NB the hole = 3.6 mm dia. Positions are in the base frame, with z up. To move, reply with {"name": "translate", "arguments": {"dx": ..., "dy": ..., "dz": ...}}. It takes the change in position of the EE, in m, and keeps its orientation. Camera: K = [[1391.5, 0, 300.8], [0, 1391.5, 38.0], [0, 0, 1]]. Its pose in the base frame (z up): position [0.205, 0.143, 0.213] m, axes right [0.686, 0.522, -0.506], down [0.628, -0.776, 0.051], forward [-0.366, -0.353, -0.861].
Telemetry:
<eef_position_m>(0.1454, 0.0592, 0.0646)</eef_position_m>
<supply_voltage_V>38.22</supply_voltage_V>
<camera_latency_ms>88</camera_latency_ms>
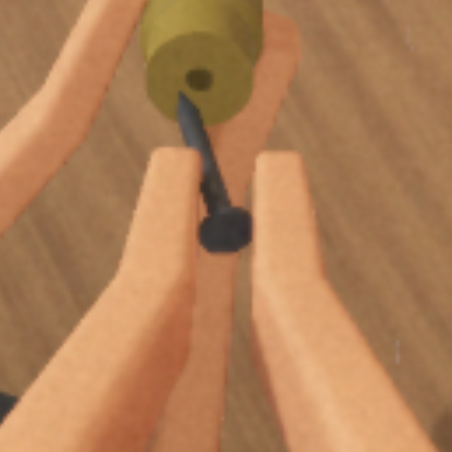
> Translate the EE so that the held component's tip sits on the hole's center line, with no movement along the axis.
{"name": "translate", "arguments": {"dx": 0.0011, "dy": 0.0029, "dz": -0.0008}}
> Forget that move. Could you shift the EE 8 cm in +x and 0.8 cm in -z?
{"name": "translate", "arguments": {"dx": 0.0800, "dy": 0.0000, "dz": -0.0080}}
